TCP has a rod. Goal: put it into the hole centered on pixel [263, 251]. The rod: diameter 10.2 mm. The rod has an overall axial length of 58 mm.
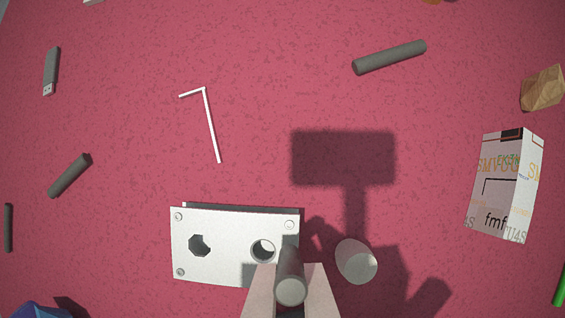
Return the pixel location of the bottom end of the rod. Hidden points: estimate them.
(289, 253)
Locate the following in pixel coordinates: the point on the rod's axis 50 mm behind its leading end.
(290, 283)
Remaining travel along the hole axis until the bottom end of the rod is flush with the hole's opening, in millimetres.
9 mm
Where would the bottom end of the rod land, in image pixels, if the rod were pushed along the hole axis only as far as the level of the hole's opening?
(289, 248)
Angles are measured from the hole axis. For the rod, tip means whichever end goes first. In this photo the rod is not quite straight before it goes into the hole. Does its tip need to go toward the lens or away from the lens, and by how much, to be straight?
Toward the lens, 7.6°
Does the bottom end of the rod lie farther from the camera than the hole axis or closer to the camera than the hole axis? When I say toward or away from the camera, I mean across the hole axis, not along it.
closer
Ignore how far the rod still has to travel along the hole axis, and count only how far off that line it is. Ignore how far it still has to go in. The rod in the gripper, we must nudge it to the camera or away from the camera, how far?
Away from the camera, 4 mm.
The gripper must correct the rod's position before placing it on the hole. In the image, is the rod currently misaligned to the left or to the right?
To the right
